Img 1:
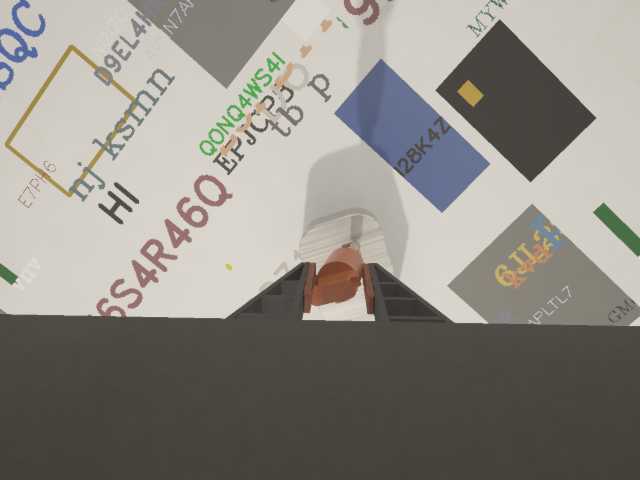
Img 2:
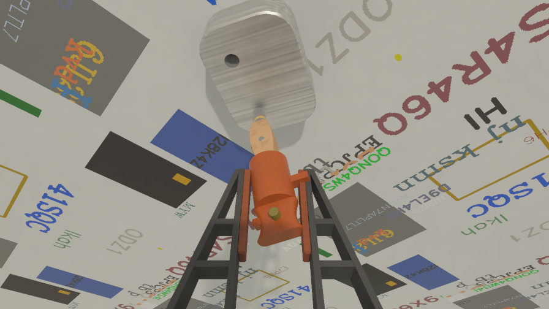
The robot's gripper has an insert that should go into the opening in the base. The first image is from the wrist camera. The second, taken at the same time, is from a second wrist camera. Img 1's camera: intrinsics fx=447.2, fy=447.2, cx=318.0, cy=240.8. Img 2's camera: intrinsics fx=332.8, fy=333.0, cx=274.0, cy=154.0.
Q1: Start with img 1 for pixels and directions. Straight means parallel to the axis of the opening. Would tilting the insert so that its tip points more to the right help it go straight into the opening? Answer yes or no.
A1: no
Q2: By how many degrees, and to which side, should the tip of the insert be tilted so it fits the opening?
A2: 8° to the left
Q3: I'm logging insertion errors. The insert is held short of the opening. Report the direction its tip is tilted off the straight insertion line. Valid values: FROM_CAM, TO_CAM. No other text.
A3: FROM_CAM
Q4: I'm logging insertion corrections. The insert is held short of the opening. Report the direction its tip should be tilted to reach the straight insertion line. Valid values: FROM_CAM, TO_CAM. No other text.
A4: TO_CAM
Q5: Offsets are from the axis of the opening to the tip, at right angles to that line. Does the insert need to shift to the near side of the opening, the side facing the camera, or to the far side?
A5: far
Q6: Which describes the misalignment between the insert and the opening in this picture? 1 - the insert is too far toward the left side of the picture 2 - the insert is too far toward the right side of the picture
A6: 1
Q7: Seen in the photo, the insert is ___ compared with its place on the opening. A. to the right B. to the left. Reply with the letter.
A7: B
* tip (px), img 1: (354, 246)
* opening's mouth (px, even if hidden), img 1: (375, 294)
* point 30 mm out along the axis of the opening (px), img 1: (380, 322)
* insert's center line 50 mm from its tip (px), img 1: (337, 281)
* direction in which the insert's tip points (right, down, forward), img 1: [0.19, -0.22, 0.96]
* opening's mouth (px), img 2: (231, 60)
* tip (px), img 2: (258, 112)
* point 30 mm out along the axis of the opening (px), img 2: (223, 106)
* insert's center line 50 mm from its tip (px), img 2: (275, 204)
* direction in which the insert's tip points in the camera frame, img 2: [-0.15, -0.71, 0.69]
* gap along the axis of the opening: 2 mm
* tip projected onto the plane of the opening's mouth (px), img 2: (259, 109)
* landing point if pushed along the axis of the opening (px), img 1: (354, 245)
